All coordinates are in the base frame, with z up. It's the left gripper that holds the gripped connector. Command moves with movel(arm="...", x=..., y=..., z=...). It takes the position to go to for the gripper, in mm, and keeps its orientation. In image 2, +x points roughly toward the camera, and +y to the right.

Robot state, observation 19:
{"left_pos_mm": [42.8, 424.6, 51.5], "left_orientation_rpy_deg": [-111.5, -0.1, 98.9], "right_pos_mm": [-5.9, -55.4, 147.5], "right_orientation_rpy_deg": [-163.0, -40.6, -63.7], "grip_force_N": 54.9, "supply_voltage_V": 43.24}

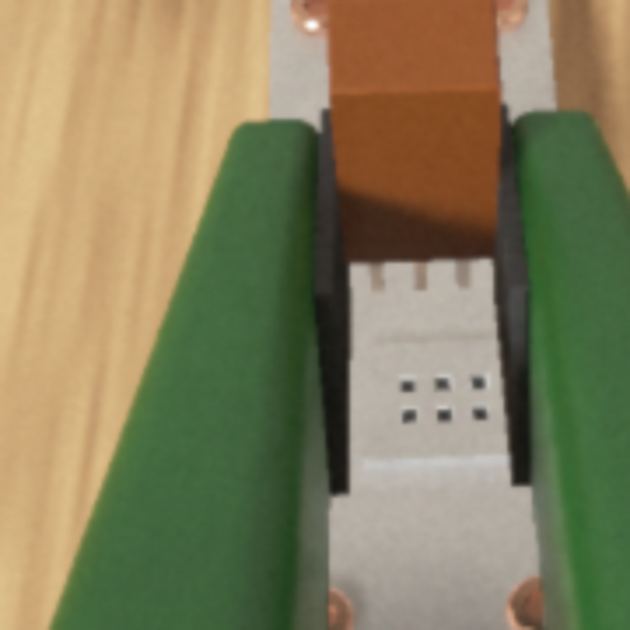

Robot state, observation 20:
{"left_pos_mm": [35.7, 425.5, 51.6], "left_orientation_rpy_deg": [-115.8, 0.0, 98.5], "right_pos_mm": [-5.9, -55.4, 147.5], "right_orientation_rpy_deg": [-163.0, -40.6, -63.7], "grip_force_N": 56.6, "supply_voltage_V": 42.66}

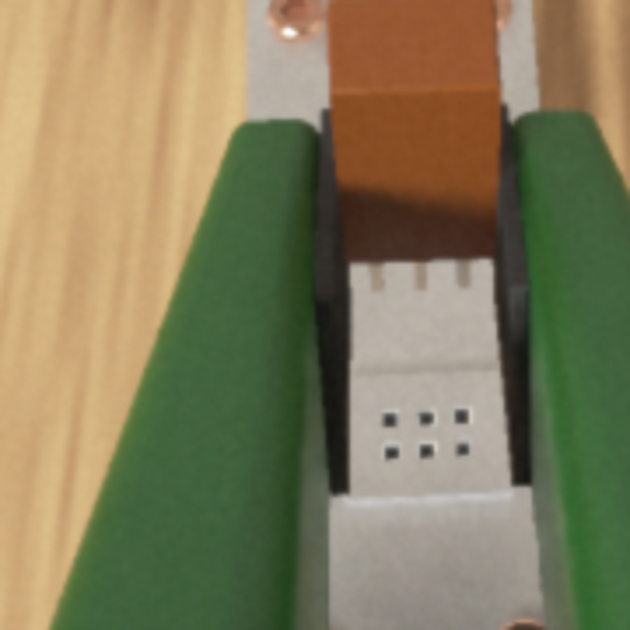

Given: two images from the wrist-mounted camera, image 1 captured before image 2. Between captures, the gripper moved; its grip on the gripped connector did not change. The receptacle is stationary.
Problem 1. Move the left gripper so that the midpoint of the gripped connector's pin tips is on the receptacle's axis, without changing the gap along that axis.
movel(arm="left", x=35.7, y=425.4, z=51.6)
